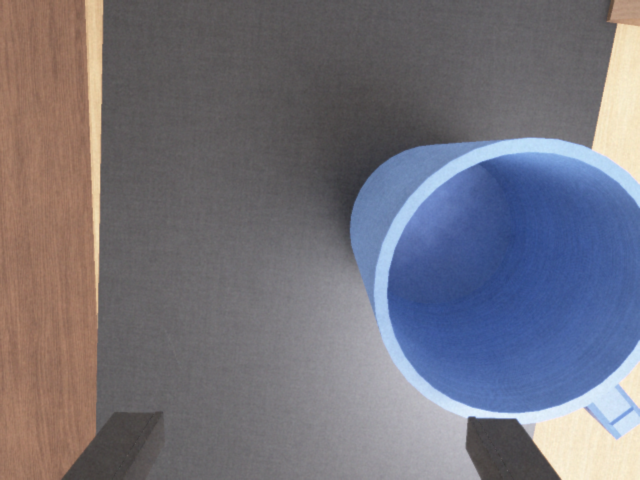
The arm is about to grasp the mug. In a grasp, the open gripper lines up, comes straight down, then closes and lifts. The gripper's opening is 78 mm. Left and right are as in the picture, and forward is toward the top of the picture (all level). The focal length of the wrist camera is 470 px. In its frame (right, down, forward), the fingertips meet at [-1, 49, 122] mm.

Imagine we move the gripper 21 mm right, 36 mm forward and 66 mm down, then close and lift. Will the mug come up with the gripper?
Yes
